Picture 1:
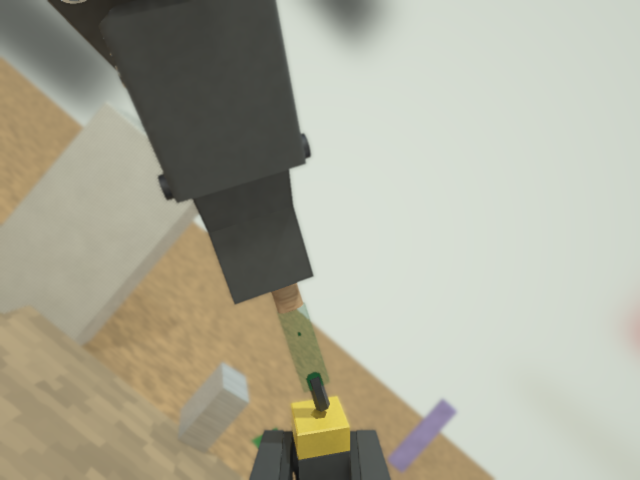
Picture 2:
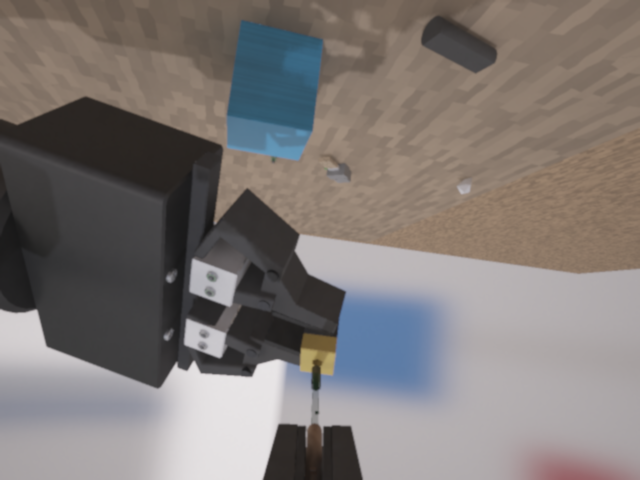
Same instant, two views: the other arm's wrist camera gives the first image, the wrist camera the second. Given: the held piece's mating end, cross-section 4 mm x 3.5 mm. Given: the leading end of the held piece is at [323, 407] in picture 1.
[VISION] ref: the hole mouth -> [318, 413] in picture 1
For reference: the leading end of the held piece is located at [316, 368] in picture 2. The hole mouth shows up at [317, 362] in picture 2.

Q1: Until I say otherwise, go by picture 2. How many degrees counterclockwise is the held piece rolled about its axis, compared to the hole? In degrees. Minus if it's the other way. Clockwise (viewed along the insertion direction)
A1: 3
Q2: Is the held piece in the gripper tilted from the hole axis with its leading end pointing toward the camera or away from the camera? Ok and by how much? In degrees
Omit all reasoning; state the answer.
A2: away, 14°
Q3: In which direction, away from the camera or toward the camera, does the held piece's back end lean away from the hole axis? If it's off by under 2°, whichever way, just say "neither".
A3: toward
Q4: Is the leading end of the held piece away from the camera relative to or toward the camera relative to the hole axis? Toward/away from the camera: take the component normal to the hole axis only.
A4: away
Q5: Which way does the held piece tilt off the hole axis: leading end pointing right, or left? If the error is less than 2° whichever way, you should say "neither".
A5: left
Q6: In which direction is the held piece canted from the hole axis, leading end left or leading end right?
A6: left
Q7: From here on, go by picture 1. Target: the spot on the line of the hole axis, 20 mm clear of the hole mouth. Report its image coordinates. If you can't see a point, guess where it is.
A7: [316, 345]
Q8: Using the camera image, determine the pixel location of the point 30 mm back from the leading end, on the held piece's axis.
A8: [289, 304]
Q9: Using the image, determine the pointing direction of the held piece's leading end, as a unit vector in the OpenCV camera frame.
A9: [0.28, 0.94, 0.22]
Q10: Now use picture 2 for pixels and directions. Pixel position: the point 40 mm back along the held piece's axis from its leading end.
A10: [313, 462]
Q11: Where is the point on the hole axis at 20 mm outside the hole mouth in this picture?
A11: [310, 411]
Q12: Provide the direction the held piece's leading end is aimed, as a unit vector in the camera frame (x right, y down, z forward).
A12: [0.01, -0.37, 0.93]
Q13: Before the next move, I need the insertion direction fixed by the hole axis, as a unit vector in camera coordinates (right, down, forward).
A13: [0.12, -0.58, 0.81]
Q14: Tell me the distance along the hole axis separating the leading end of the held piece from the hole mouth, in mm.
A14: 2 mm
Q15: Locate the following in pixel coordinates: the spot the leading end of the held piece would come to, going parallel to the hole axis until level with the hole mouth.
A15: [316, 364]
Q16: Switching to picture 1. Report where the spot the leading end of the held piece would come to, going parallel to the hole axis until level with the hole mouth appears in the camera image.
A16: [323, 412]
